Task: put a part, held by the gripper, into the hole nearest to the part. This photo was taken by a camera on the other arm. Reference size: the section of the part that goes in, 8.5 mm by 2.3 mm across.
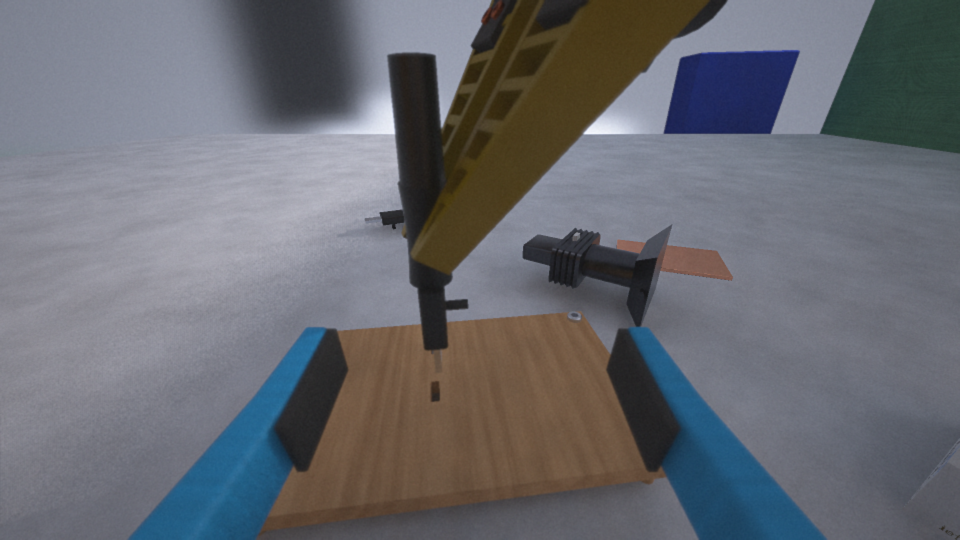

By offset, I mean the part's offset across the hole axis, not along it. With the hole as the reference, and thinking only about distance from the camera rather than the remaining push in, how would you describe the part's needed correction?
Closer to the camera
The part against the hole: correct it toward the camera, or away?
toward the camera
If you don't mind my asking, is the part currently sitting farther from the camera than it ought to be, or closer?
farther
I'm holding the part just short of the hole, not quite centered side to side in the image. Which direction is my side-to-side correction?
Leftward.
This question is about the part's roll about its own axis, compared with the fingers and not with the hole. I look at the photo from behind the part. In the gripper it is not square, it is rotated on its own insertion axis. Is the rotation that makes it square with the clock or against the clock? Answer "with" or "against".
against
